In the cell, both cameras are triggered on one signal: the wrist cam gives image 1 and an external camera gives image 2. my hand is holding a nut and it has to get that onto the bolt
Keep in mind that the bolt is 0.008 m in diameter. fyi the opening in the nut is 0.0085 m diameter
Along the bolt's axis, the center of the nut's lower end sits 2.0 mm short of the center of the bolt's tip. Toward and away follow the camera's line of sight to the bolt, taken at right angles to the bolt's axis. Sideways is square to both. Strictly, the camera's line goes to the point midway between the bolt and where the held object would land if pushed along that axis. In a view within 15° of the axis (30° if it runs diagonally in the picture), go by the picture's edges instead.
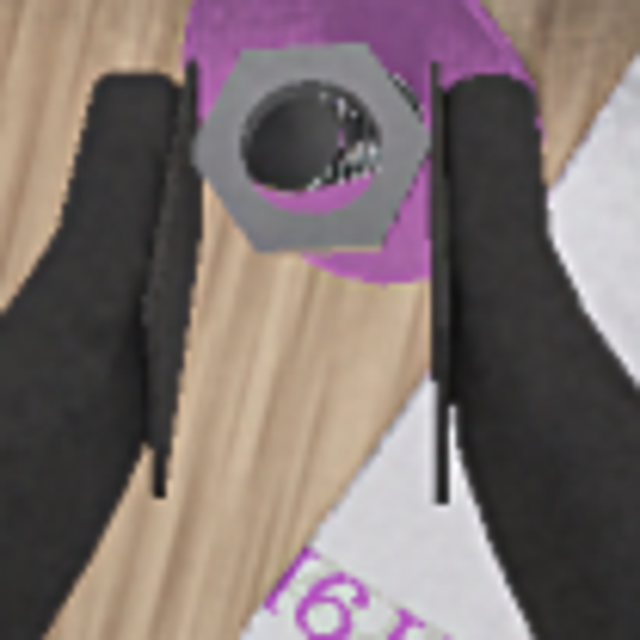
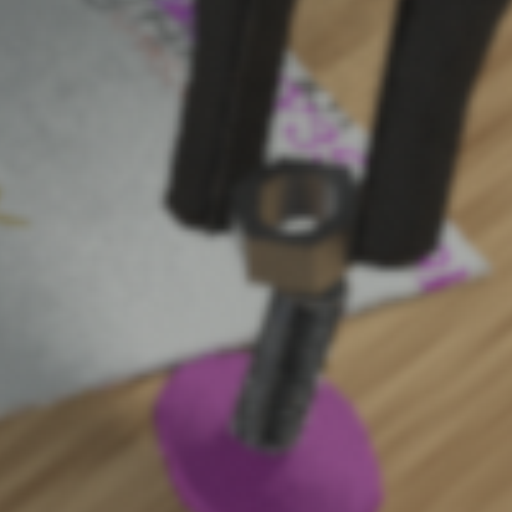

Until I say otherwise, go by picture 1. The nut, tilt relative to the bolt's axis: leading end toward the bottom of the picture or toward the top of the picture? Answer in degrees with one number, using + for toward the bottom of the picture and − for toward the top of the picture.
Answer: 6
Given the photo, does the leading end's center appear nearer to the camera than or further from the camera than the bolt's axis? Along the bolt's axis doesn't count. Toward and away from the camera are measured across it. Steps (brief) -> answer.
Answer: Picture 1: leading end at (314, 157), bolt at (284, 136)
Picture 2: leading end at (301, 249), bolt at (314, 279)
Let g be the gap along the axis, d the offset away from picture 1's camera, and s the offset downward in picture 1
s ≈ 1.8 mm
In picture 1 it looks -1.6 mm out along the axis: 0.3 g + 0.95 d - 0.02 s = -1.6
In picture 2 it looks 2.6 mm out along the axis: 0.78 g + 0.02 d + 0.63 s = 2.6
Solving: g = 1.9 mm, d = -2.3 mm
Final answer: nearer
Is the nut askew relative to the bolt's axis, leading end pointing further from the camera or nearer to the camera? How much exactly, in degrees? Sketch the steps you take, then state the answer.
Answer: Leading end at (314, 157)
10 mm back along its center line: (308, 141)
If it were straight, that would be at (265, 168)
The difference has a component of 45.5 px nearer to the camera
At about 16.28 px/mm, that's 45.5 / 16.28 = 2.8 mm
Its back end leans asin(2.8 / 10) = 16° that way, so its leading end points further from the camera
Final answer: 16° further
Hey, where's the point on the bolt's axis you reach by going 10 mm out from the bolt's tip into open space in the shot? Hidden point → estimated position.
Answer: (234, 145)
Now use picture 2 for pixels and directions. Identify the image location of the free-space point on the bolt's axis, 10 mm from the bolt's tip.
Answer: (339, 206)
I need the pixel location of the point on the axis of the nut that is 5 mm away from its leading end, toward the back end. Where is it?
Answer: (298, 213)
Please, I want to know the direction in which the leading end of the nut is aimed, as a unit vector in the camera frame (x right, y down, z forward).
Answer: [0.21, 0.64, 0.74]
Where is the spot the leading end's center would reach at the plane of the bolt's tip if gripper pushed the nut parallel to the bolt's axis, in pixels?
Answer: (296, 263)
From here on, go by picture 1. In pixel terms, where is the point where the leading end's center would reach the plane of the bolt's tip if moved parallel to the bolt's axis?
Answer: (323, 155)
